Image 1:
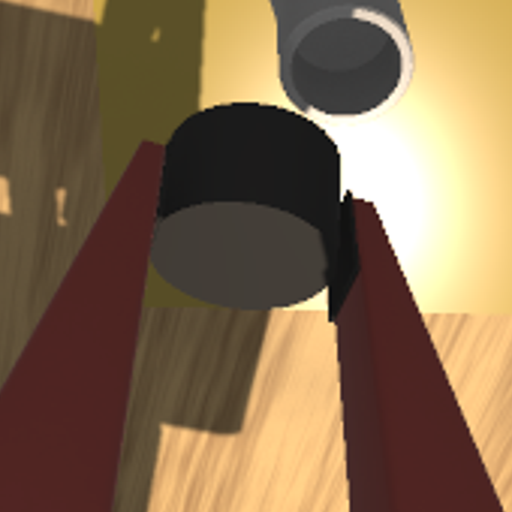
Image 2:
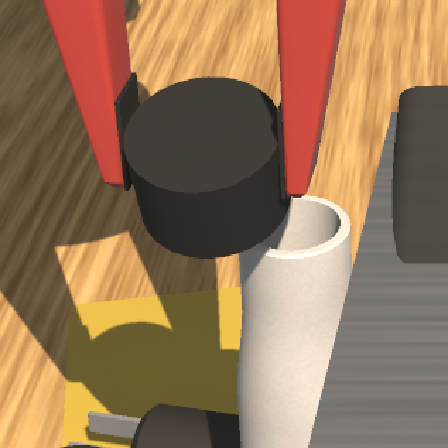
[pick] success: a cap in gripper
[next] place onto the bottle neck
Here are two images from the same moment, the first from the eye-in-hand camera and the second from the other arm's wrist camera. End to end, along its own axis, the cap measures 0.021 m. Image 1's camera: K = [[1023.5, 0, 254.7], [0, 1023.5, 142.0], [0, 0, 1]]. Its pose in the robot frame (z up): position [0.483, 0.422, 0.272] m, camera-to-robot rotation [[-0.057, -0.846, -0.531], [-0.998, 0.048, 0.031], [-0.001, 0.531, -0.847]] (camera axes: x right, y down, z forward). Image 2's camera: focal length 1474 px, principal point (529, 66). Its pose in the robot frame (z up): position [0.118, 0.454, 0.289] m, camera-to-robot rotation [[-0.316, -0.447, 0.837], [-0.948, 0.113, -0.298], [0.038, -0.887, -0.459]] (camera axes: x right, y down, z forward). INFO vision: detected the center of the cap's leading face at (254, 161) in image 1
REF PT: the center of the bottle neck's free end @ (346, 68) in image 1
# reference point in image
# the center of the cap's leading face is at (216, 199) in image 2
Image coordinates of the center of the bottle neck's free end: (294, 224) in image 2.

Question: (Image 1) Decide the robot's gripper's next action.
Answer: Swing the cap's rear end 7° right and 17° toward the camera, pivoting on its leading end. Shift the cap 17.8 mm right and 8.9 mm toward the camera. Then slide it straight on.
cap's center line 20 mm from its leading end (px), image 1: (242, 254)
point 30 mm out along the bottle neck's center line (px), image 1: (360, 157)
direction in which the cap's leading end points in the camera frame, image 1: [0.10, -0.76, 0.65]
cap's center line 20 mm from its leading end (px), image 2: (203, 136)
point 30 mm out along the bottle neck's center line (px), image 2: (289, 106)
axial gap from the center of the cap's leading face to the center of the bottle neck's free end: 15.2 mm
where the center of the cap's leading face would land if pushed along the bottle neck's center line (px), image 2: (220, 259)
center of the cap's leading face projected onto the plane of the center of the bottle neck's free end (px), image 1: (254, 117)
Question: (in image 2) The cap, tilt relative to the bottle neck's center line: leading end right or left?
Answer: right
